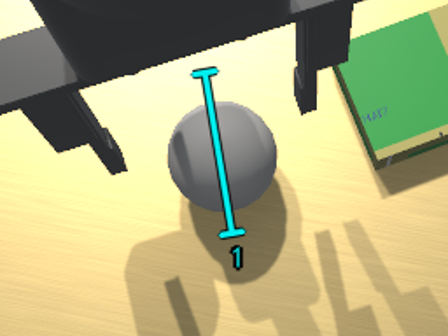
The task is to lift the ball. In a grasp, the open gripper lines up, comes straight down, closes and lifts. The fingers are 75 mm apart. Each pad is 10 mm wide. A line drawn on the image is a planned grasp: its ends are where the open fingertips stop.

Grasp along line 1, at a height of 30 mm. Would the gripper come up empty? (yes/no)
no
